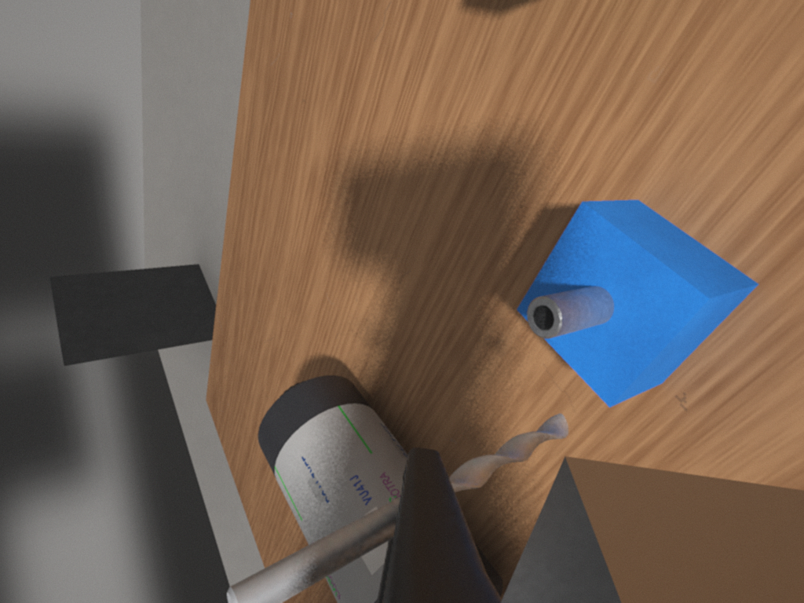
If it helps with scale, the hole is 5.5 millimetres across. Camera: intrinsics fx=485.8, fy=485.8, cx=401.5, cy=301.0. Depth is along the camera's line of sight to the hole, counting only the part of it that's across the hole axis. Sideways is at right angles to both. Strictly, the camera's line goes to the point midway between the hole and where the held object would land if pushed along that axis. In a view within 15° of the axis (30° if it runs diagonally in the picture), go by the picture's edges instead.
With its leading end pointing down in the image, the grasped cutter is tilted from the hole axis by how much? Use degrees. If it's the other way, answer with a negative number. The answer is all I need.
-3
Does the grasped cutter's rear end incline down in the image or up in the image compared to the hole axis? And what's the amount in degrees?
Down, 3 degrees
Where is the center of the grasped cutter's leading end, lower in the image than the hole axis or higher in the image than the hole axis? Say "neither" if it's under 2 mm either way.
Lower
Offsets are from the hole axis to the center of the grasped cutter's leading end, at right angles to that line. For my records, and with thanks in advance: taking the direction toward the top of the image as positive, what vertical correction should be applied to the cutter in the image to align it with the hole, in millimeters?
+22.1 mm
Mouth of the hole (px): (542, 317)
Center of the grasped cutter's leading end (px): (563, 424)
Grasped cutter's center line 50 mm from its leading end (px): (358, 538)
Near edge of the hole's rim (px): (552, 313)
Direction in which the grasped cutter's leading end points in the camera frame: [0.80, -0.20, 0.57]
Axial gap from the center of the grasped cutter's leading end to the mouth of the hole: 2.5 mm
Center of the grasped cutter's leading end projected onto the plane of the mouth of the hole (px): (570, 421)
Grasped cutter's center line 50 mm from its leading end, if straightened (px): (354, 518)
